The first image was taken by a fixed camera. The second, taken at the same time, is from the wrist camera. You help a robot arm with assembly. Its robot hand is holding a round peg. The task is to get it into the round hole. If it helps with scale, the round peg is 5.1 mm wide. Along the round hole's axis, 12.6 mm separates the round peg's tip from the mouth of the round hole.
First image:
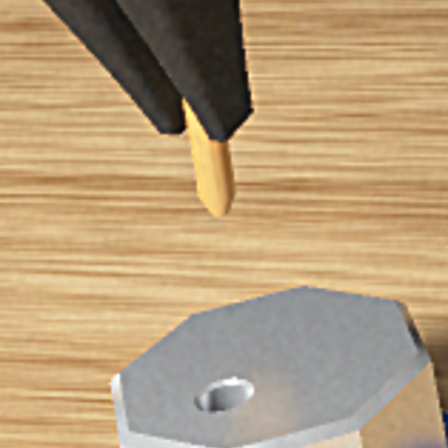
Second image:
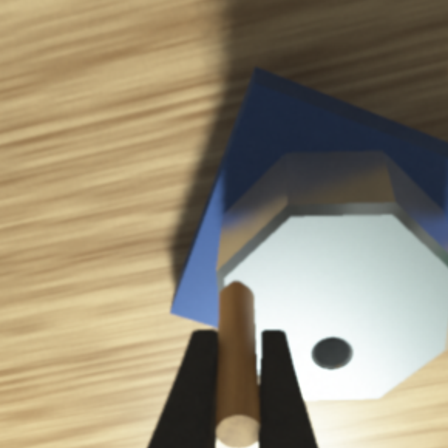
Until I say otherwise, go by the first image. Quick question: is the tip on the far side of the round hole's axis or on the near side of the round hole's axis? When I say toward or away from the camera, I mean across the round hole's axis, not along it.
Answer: far side

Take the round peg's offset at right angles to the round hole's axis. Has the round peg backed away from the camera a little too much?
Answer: Yes

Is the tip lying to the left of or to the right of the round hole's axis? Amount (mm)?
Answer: 4.9 mm right

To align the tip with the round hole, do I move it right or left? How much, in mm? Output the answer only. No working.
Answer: 4.9 mm left

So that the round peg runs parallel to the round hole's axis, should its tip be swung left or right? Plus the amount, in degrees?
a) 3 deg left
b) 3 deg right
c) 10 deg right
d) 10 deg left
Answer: b

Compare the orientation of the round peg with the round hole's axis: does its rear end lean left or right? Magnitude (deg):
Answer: 3 deg right
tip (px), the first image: (220, 213)
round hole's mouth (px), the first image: (223, 395)
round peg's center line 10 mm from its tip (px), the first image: (210, 147)
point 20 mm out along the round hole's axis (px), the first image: (191, 258)
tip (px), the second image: (236, 287)
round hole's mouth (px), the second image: (332, 353)
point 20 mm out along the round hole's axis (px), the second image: (338, 433)
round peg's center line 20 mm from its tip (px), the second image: (237, 372)
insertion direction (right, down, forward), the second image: [0.00, -0.64, 0.77]
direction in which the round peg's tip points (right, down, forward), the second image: [-0.05, -0.61, 0.79]
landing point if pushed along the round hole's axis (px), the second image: (239, 242)
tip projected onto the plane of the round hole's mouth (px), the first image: (238, 292)
